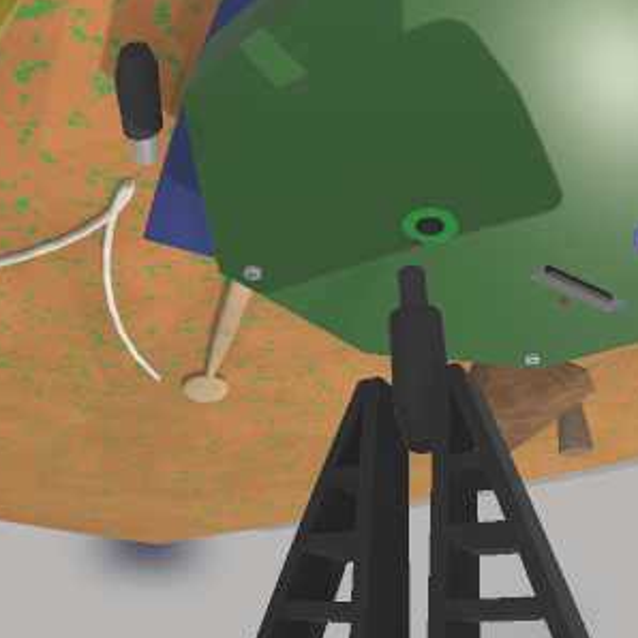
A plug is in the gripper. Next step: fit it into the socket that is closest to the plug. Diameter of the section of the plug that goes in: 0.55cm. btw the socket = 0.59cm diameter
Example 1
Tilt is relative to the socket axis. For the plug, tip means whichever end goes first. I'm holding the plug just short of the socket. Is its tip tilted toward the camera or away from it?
Away from the camera.
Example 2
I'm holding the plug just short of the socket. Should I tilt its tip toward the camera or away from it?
Toward the camera.
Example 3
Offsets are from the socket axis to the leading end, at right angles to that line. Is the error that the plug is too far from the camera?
Yes
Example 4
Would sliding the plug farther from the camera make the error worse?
Yes
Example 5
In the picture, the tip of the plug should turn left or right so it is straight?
right
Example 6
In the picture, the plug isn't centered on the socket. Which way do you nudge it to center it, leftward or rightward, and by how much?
Rightward, 3 mm
